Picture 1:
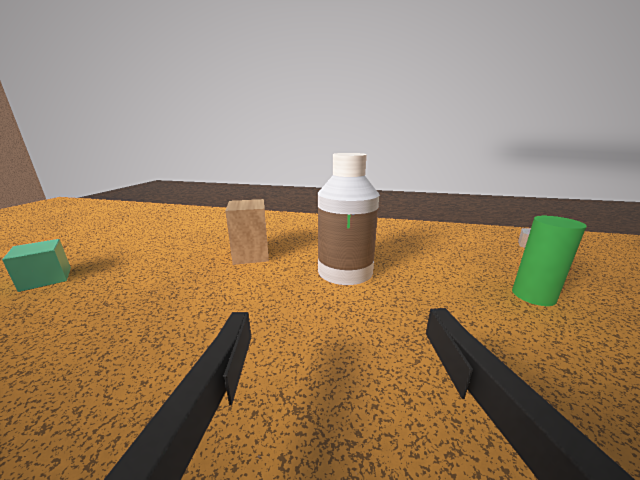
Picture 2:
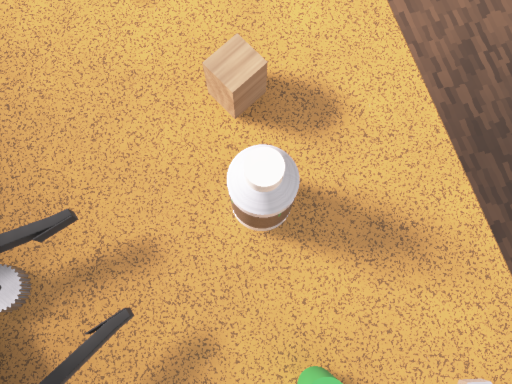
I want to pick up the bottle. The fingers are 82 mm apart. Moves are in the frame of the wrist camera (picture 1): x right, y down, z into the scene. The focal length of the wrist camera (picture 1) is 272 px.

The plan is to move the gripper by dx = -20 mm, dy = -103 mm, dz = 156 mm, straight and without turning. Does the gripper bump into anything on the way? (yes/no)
yes

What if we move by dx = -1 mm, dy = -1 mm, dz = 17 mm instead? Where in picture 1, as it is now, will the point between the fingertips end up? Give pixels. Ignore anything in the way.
[336, 310]

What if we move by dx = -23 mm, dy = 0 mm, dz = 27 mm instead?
[294, 308]
